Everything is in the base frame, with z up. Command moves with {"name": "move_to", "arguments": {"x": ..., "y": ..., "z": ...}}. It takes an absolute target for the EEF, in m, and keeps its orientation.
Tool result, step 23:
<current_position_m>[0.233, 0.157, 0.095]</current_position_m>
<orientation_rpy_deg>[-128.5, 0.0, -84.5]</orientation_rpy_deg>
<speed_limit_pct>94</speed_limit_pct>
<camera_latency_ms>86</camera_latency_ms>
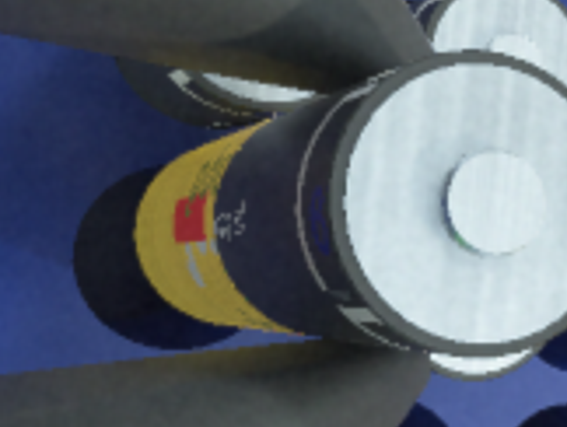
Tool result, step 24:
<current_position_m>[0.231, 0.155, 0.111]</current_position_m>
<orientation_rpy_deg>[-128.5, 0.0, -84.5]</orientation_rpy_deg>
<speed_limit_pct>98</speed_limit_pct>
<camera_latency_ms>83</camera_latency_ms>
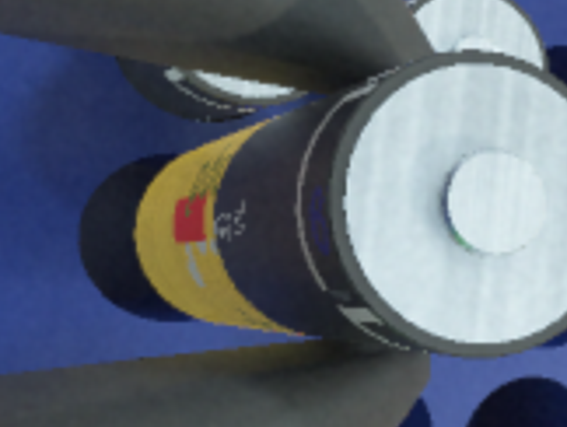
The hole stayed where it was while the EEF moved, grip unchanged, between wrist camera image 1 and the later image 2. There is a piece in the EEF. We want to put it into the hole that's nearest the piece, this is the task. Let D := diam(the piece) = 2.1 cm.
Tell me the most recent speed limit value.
98%
